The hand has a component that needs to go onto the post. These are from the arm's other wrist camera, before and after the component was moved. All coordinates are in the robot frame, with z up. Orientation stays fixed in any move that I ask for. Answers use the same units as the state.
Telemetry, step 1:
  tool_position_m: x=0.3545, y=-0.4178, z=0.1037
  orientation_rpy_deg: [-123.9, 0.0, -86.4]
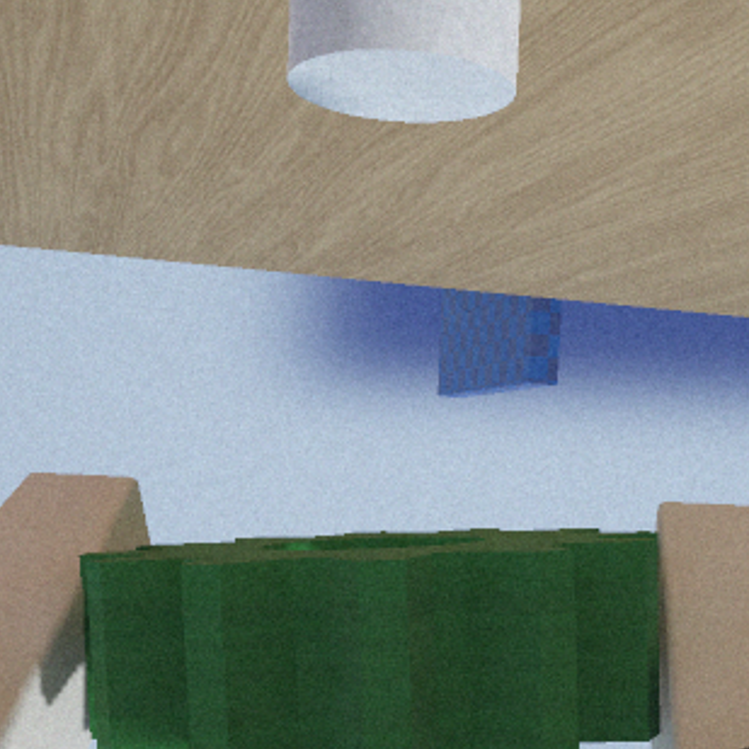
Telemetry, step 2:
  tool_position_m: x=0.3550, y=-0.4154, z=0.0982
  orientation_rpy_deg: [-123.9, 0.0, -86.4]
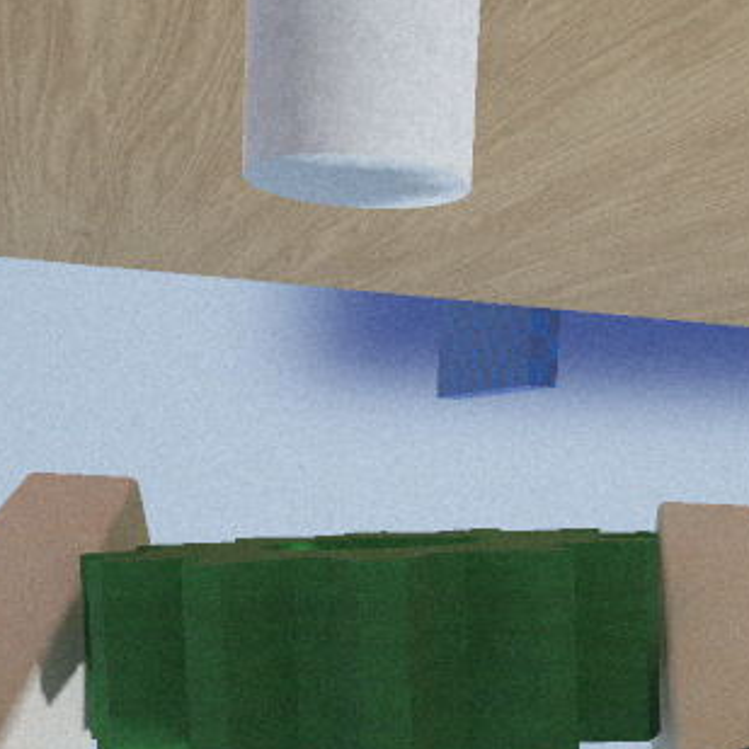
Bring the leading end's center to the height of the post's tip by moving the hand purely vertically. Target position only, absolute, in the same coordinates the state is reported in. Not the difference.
x=0.3550, y=-0.4154, z=0.0774
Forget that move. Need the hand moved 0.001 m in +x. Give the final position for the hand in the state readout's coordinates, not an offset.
x=0.3560, y=-0.4154, z=0.0982
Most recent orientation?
[-123.9, 0.0, -86.4]
